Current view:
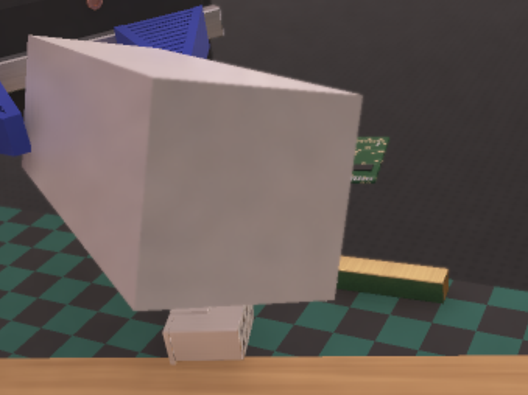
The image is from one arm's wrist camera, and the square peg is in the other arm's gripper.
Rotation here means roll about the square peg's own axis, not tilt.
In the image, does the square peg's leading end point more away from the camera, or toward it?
Toward
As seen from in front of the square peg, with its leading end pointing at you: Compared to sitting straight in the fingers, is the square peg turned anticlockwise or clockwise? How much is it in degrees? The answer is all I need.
20 degrees clockwise
